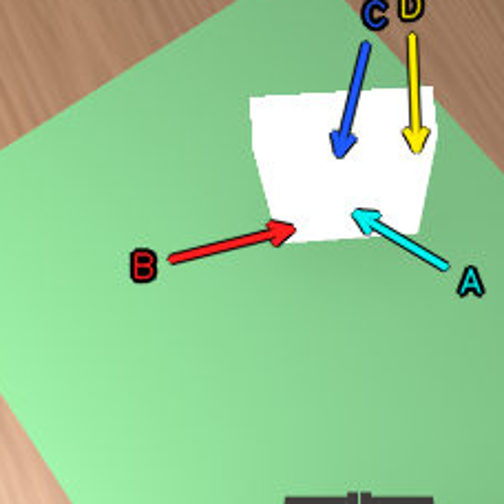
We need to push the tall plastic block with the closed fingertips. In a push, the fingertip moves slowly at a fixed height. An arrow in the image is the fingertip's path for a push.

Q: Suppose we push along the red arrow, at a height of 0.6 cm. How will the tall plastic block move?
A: It slides along with almost no turn.

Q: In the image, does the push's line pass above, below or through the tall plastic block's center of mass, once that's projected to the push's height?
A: Through it

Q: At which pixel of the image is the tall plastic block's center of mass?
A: (345, 174)

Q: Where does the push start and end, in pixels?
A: From (171, 259) to (290, 229)
